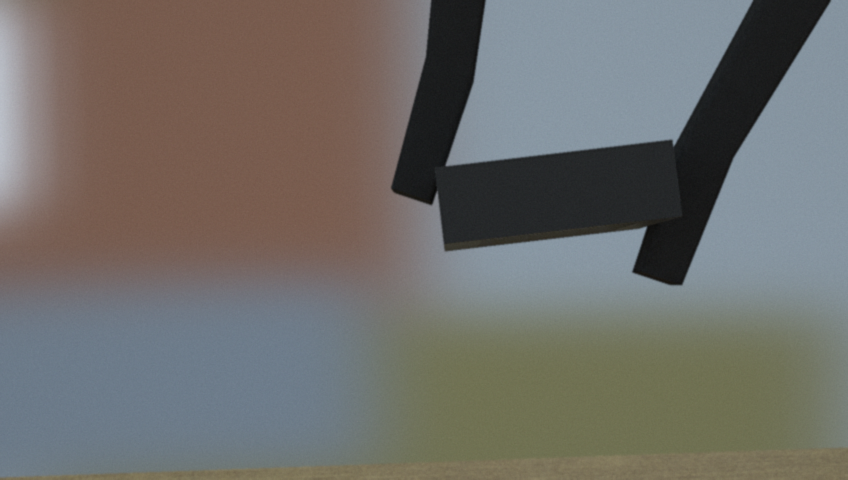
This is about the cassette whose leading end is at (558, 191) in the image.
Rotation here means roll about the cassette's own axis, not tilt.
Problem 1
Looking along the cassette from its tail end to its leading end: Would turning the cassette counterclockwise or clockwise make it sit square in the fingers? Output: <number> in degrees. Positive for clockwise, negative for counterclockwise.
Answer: -25
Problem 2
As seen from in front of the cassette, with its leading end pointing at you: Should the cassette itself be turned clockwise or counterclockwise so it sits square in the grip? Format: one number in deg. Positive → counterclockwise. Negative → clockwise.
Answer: -25
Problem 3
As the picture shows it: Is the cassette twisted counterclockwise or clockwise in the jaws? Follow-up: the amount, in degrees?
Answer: 25 deg counterclockwise
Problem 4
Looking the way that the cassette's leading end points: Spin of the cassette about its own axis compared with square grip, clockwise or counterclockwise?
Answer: clockwise
